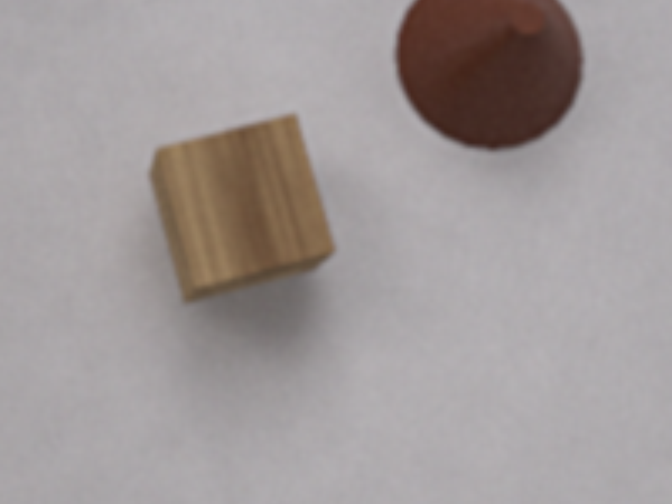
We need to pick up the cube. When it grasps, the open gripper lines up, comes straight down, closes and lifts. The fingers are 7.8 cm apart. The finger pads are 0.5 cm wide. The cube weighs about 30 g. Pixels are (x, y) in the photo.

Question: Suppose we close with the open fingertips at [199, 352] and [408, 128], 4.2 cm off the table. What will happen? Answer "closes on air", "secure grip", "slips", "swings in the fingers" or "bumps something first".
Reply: closes on air
